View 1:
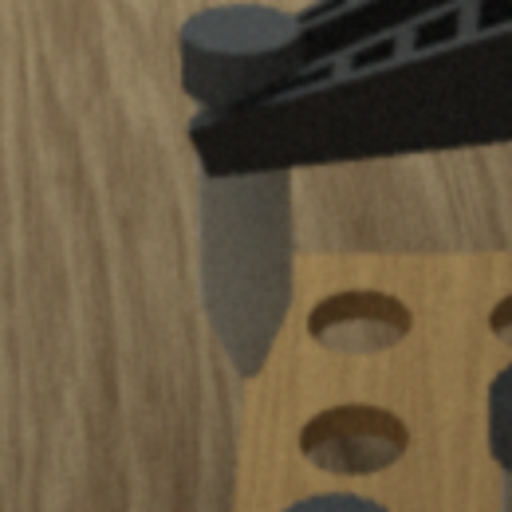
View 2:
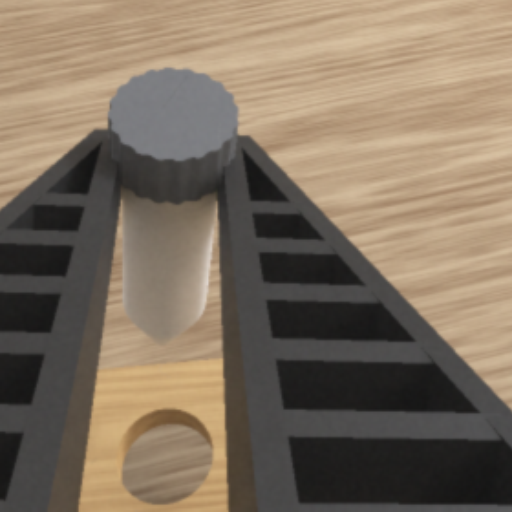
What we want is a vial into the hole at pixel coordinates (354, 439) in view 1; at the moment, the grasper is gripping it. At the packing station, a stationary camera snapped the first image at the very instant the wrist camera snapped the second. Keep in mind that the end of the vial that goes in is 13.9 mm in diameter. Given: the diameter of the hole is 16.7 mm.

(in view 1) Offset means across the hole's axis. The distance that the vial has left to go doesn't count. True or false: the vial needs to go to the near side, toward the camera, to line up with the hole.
True

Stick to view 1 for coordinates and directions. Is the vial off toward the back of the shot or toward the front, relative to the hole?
Toward the back

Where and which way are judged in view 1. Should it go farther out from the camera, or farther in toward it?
Farther in toward the camera, 2.0 mm.

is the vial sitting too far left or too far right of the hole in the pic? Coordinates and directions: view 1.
too far left

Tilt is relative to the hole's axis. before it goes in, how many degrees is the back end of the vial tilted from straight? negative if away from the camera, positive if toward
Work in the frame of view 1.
-8°

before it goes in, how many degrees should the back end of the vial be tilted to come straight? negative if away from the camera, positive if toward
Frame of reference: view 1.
+8°
